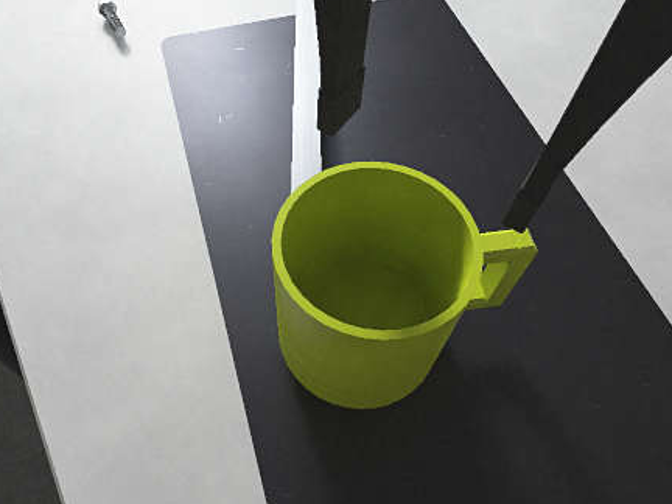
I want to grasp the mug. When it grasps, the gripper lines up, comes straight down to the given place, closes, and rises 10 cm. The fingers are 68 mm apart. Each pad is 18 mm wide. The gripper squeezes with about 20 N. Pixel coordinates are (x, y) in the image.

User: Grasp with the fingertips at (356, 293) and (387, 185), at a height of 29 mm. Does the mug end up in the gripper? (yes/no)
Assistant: yes
